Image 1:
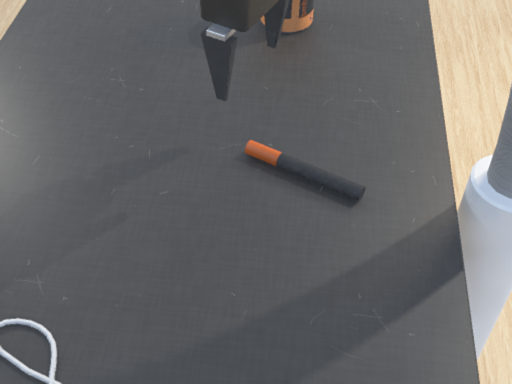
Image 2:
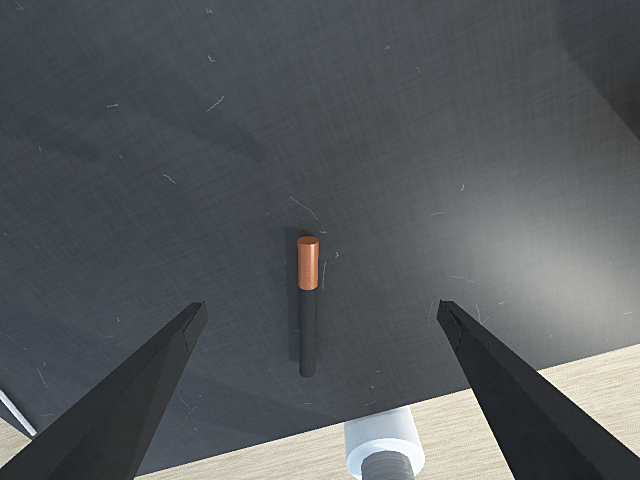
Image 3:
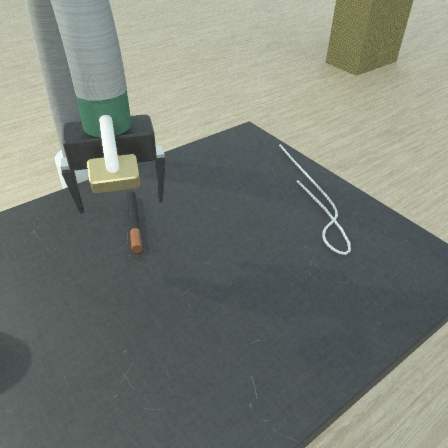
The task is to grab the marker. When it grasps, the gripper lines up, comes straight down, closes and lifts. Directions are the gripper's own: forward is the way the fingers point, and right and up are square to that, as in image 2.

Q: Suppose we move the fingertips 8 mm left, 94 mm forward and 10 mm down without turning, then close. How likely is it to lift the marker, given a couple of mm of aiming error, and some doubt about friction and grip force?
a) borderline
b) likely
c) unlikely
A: b
